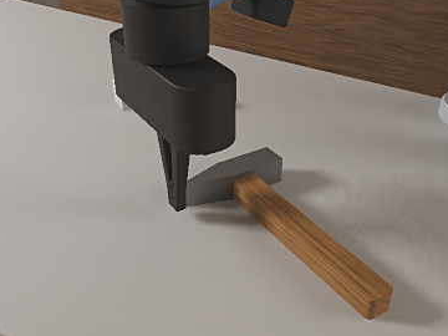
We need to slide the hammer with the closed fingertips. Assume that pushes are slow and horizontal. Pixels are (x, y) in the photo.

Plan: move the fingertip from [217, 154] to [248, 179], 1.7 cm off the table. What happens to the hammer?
It slides along with almost no turn.

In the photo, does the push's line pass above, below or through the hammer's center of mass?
Through it

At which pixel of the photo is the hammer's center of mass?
[245, 181]
